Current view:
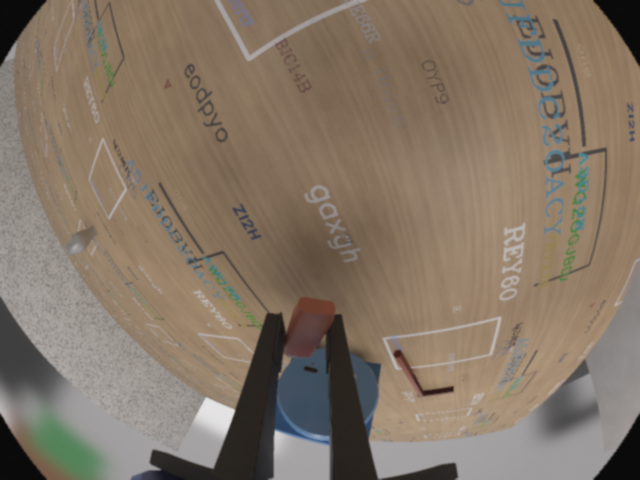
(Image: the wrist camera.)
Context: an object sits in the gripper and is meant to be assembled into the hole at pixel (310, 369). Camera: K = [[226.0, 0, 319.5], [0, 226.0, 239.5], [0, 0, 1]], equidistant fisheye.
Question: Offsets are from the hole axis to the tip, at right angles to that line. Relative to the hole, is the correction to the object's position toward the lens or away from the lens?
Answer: Away from the lens
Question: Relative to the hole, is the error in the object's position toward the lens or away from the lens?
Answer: Toward the lens
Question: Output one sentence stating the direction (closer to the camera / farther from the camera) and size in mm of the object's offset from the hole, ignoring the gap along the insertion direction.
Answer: The object is 8.1 mm closer to the camera.
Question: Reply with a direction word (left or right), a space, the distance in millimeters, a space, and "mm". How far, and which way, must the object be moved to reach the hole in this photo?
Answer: right 7.3 mm
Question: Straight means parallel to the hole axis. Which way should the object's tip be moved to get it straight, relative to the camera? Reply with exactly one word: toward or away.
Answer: toward
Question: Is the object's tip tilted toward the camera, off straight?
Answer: No.
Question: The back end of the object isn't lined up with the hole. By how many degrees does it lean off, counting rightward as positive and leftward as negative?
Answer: +13.5°
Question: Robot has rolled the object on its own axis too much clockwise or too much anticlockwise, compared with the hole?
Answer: anticlockwise
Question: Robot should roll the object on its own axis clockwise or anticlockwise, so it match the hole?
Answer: clockwise
